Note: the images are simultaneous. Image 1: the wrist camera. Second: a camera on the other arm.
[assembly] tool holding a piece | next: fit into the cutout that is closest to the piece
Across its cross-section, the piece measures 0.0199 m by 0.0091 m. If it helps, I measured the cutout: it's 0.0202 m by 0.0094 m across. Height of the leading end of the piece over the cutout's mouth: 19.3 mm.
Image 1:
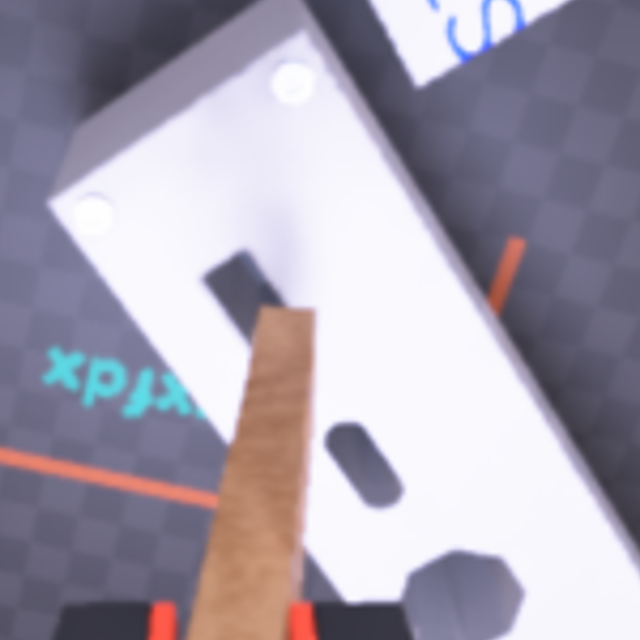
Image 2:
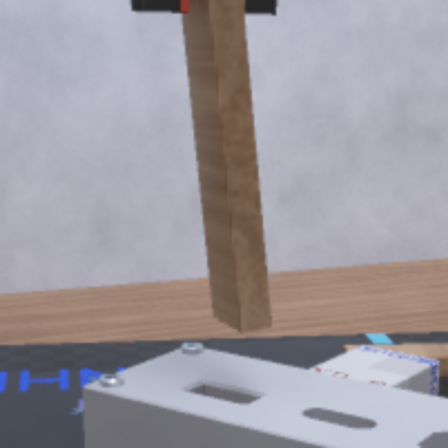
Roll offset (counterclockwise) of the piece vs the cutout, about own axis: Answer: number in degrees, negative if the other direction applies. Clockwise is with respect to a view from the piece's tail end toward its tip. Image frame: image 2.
-33

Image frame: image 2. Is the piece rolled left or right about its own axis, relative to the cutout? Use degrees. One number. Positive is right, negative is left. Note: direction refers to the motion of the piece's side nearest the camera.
-33

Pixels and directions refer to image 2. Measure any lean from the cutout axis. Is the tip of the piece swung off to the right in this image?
Yes.

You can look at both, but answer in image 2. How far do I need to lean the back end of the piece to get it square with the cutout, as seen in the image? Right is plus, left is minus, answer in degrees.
6°

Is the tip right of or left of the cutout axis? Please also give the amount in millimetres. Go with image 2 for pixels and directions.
Right, 4.8 mm

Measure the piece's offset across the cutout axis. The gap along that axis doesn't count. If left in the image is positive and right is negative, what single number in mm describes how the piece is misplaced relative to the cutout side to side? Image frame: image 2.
-4.8 mm

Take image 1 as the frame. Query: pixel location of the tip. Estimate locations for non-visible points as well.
x=288, y=366

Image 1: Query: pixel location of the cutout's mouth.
x=255, y=311

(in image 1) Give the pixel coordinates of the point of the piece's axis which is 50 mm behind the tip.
x=265, y=521

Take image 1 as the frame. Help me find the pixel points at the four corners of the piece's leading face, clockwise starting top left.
x=262, y=307, x=316, y=309, x=313, y=422, x=262, y=420

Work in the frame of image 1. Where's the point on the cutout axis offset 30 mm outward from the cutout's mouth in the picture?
x=260, y=388

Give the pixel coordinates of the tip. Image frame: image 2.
x=242, y=322

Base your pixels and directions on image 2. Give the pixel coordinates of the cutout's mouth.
x=223, y=391

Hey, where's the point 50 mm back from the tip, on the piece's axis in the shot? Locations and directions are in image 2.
x=223, y=131

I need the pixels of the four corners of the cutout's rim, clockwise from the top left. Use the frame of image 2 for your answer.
x=183, y=389, x=203, y=380, x=264, y=394, x=245, y=403

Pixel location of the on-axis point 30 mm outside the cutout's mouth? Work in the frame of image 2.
x=224, y=283

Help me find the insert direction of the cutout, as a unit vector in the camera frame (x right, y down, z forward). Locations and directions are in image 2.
[-0.02, 0.95, 0.31]

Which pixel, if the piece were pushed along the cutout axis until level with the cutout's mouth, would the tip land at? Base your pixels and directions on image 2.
x=241, y=391

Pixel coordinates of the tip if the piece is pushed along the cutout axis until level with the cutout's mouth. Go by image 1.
x=283, y=318

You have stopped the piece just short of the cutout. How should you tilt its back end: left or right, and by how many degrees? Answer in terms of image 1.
Right, 6°

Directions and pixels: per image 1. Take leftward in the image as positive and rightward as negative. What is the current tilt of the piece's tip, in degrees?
-6°
